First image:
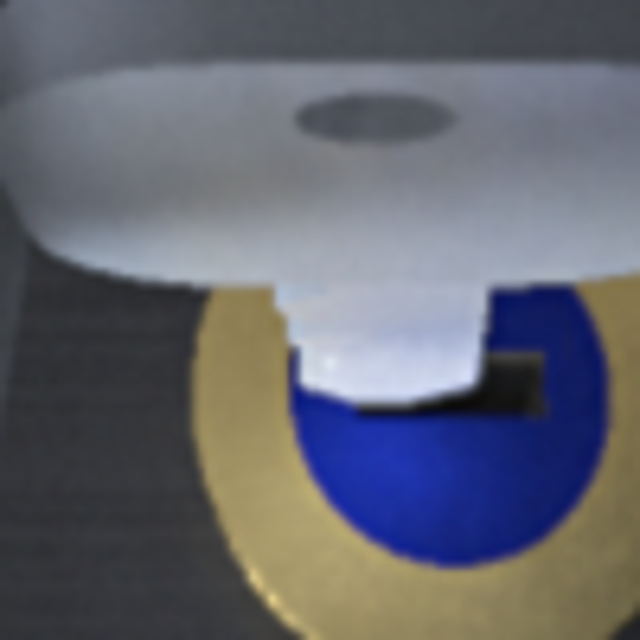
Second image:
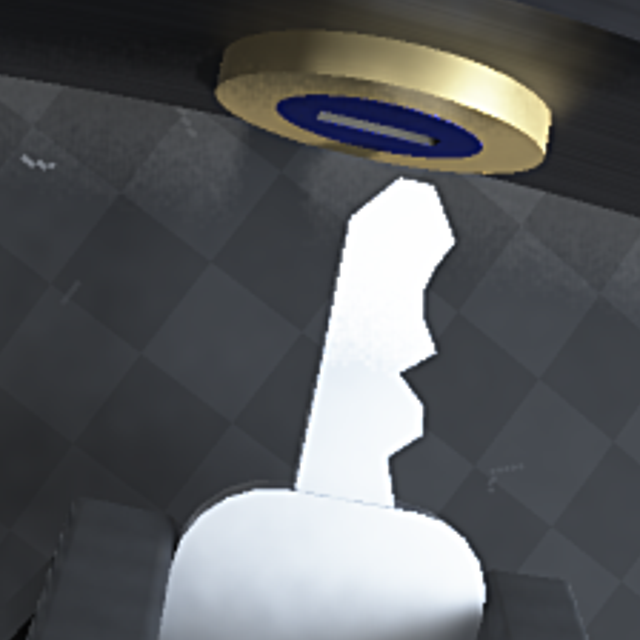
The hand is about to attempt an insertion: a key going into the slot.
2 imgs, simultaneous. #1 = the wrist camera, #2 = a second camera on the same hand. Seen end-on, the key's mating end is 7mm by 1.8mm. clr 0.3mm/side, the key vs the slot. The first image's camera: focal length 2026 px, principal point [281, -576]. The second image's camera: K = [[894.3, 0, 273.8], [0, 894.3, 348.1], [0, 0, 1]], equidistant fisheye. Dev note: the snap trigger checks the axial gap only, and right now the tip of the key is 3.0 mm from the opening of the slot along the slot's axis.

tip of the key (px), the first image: [380, 374]
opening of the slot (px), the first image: [449, 385]
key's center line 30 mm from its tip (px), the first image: [375, 131]
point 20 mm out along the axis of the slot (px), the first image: [464, 252]
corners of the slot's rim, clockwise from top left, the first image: [353, 352], [542, 351], [546, 418], [354, 418]
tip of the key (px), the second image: [413, 184]
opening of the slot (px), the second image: [378, 128]
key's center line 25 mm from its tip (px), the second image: [330, 579]
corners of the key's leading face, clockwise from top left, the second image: [394, 182], [400, 178], [433, 186], [426, 190]
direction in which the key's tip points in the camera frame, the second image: [0.20, -0.98, -0.03]
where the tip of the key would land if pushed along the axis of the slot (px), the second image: [422, 138]
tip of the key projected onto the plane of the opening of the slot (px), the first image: [380, 390]

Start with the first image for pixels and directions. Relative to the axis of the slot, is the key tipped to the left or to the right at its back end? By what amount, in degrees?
0°

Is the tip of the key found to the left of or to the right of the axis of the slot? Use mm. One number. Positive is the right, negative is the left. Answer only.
-2.7
